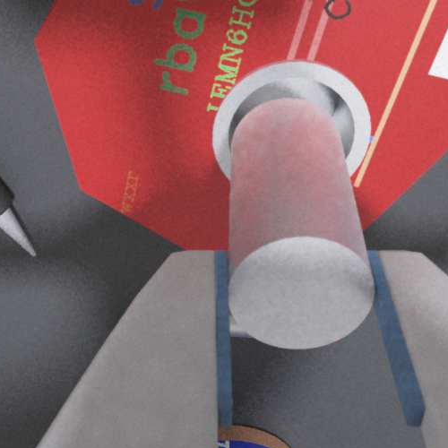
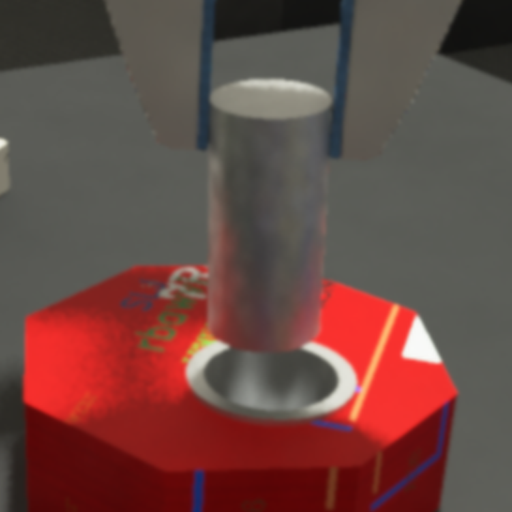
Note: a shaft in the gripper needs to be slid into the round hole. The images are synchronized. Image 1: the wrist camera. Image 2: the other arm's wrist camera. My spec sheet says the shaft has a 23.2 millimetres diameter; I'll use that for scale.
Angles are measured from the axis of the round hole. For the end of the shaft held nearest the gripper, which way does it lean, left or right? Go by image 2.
left
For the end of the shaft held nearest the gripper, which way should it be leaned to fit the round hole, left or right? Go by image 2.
right
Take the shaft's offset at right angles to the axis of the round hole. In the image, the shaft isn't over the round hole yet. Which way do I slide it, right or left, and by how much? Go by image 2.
Right, 2.3 mm
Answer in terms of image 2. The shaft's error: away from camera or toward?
Away from the camera.
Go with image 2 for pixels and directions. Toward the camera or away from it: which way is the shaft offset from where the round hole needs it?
Away
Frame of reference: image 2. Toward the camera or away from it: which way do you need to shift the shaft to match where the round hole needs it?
Toward
